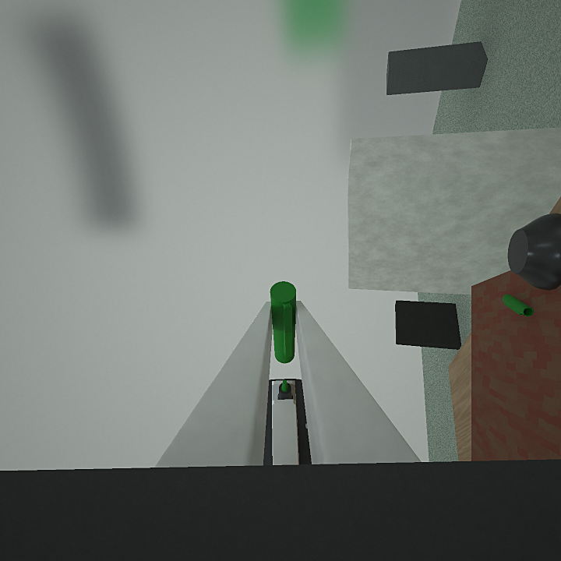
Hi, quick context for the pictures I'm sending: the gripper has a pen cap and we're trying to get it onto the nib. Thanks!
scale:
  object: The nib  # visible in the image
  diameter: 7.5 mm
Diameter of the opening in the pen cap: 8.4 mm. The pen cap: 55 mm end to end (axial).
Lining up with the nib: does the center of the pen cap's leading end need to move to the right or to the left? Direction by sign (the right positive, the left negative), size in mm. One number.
-0.3

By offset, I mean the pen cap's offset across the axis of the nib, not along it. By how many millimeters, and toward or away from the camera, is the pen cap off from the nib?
12.1 mm away from the camera.

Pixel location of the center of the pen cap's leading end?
[284, 354]

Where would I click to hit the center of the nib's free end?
[284, 381]

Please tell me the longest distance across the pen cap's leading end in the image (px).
20 px

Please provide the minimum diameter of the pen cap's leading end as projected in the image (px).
18 px

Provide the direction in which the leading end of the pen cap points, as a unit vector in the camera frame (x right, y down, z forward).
[0.02, 0.64, 0.77]

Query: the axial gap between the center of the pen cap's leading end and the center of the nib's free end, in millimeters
7.3 mm

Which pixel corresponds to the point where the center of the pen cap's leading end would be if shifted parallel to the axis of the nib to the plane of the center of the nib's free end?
[284, 360]

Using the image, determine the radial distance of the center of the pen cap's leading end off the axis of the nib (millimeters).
12.1 mm
